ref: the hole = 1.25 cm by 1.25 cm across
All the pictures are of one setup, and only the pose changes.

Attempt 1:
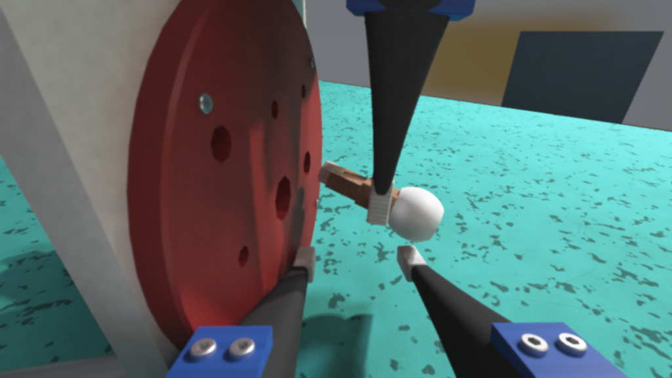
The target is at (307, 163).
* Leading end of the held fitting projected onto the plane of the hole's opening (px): (305, 169)
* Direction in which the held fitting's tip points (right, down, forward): [-0.89, -0.42, 0.19]

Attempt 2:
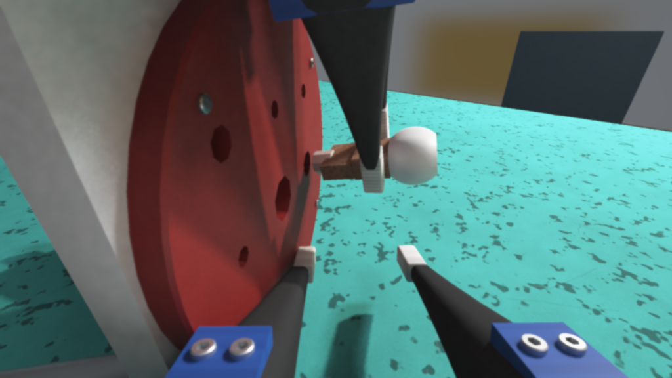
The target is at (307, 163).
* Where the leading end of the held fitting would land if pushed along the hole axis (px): (308, 162)
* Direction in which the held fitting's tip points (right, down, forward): [-0.95, 0.04, 0.31]

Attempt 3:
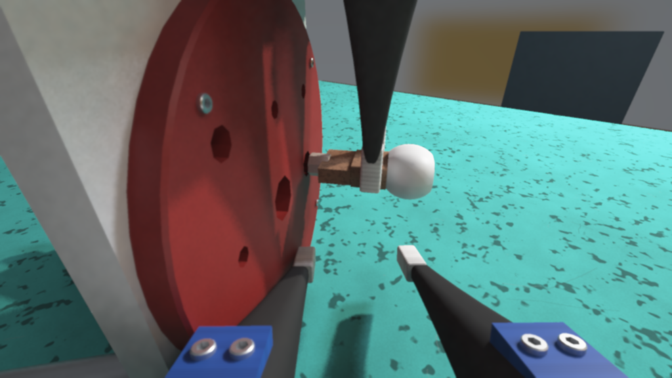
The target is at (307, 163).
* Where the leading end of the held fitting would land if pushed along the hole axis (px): (307, 163)
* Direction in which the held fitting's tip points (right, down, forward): [-0.98, -0.09, 0.16]

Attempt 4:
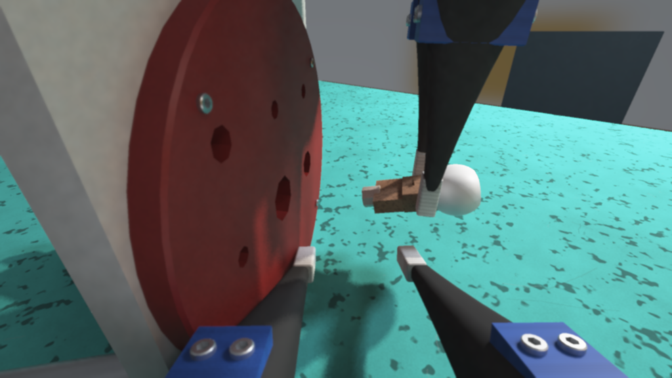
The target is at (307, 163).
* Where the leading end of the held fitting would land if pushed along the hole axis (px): (314, 192)
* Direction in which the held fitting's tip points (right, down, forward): [-0.96, 0.09, 0.26]

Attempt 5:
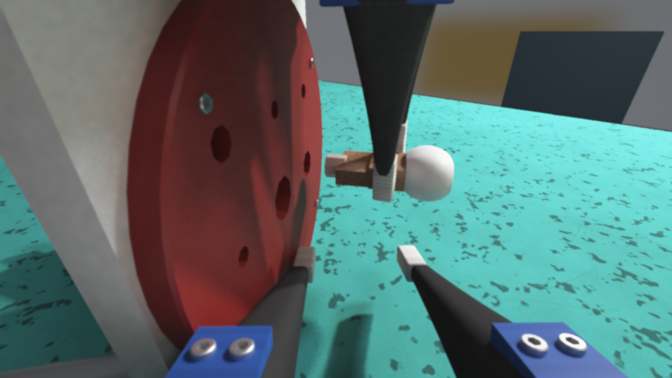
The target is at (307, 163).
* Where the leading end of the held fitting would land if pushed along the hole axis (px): (307, 163)
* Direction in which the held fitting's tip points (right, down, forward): [-0.98, -0.09, 0.17]

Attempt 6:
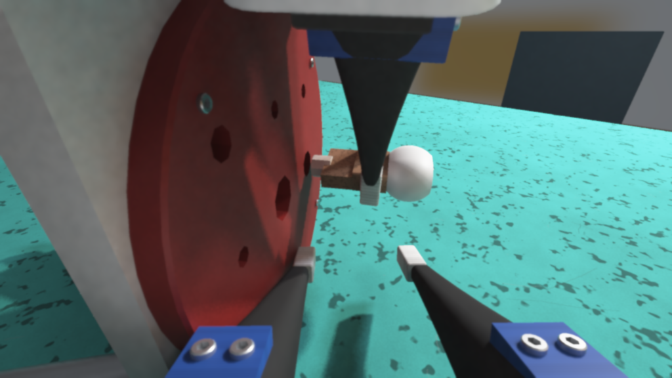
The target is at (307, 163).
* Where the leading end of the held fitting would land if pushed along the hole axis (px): (309, 165)
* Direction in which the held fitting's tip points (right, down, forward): [-0.98, -0.09, 0.16]

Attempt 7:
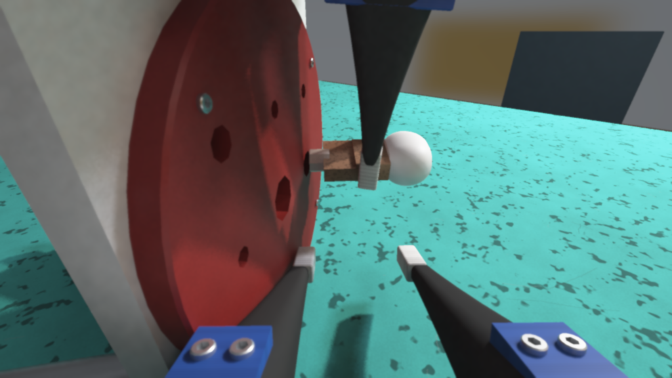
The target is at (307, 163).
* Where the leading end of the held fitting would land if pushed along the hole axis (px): (307, 160)
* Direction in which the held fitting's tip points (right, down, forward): [-1.00, 0.03, -0.05]

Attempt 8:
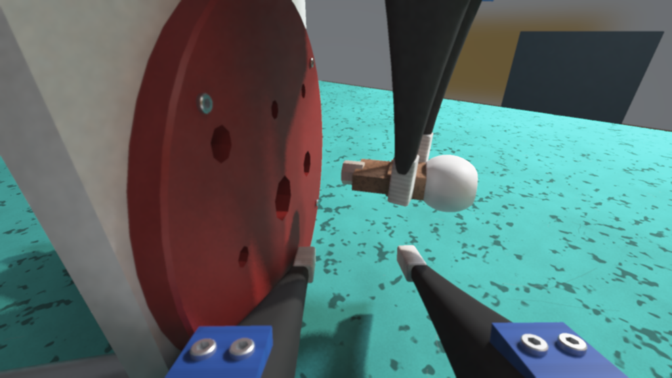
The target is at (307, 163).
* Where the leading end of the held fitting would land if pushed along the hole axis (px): (305, 169)
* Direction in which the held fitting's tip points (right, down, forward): [-0.97, -0.12, 0.22]
